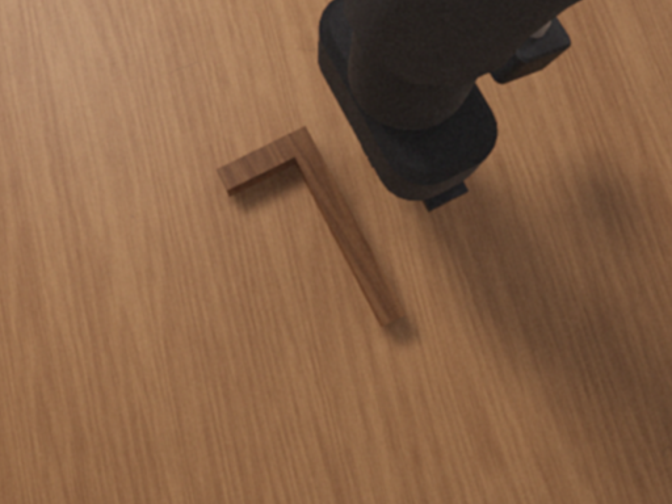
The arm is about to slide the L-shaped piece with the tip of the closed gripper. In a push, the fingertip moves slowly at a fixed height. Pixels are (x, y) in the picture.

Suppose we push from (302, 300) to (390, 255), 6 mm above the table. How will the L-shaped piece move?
It slides, and turns counterclockwise by about 25° (seen from above).

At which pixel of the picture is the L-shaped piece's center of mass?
(319, 209)
